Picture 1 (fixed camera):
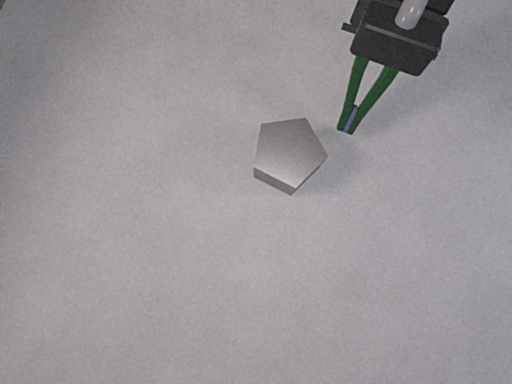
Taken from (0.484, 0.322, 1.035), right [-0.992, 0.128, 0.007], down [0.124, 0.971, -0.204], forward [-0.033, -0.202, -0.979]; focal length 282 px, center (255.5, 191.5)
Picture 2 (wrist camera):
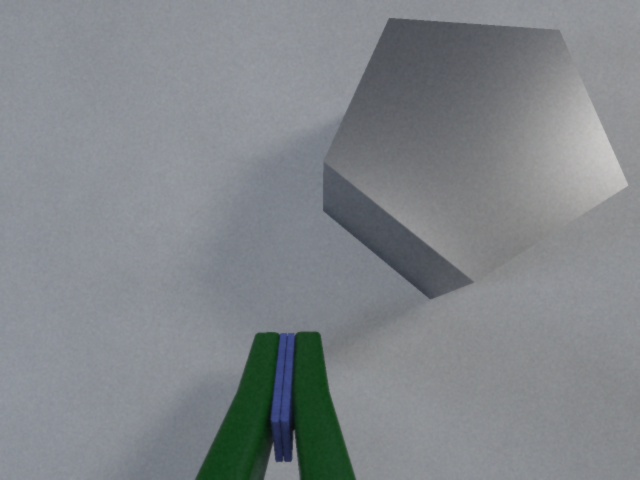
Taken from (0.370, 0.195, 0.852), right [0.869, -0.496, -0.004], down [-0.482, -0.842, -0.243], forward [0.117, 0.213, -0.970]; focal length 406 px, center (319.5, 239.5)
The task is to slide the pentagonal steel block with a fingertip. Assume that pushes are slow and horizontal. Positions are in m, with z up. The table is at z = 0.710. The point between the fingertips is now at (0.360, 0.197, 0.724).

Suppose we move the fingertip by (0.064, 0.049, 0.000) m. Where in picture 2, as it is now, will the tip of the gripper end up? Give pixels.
(382, 130)

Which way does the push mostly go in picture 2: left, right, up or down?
up

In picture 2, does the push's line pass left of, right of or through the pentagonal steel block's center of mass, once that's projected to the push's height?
Left of it

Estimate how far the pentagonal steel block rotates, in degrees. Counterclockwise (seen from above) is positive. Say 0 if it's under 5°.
-38

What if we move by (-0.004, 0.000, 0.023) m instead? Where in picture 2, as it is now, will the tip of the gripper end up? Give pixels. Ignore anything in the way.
(269, 362)

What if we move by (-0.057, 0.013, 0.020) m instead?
(55, 427)
